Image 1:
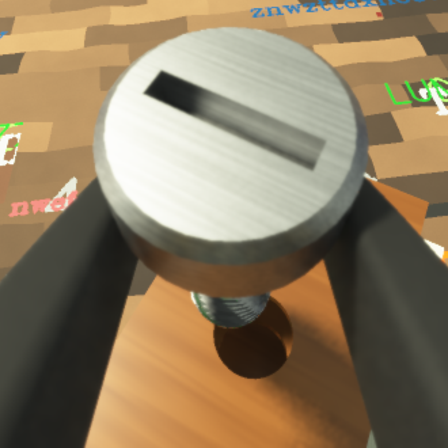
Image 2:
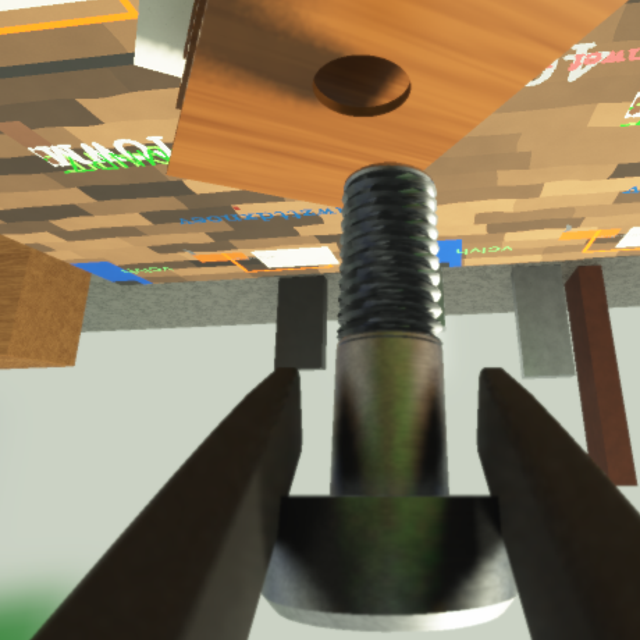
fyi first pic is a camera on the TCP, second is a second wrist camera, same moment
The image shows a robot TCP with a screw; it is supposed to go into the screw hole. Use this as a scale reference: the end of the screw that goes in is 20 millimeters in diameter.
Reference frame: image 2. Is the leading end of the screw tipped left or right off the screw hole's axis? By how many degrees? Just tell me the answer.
Right, 1°

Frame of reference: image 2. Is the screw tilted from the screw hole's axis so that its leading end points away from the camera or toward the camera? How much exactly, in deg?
Away, 6°

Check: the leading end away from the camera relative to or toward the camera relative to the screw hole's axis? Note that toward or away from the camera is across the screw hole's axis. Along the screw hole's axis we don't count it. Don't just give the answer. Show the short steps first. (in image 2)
Image 2: leading end at (389, 187), screw hole at (362, 88)
Image 1: leading end at (230, 284), screw hole at (253, 332)
Let g be the gap along the axis, d the offset away from image 2's camera, and s the offset to the right in image 2
s ≈ 5.6 mm
In image 2 it looks 19.7 mm out along the axis: 0.8 g + 0.6 d - 0.02 s = 19.7
In image 1 it looks 9.8 mm out along the axis: 0.31 g + 0.95 d - 0.04 s = 9.8
Solving: g = 22.3 mm, d = 3.3 mm
So: Away
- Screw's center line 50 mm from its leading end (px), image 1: (230, 193)
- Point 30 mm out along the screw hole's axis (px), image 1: (254, 286)
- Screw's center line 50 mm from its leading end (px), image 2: (389, 438)
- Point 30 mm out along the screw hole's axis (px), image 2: (362, 214)
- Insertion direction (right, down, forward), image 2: [-0.02, -0.94, 0.33]
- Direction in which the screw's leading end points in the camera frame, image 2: [0.00, -0.91, 0.42]
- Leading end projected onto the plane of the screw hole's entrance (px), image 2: (387, 97)
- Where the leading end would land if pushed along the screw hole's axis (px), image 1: (232, 318)

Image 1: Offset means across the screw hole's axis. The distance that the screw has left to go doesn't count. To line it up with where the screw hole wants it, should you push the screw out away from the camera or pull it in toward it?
Pull in

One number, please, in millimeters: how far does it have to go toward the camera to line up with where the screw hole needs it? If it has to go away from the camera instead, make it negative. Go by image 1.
+3.4 mm

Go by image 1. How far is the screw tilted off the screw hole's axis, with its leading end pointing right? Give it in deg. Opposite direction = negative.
-1
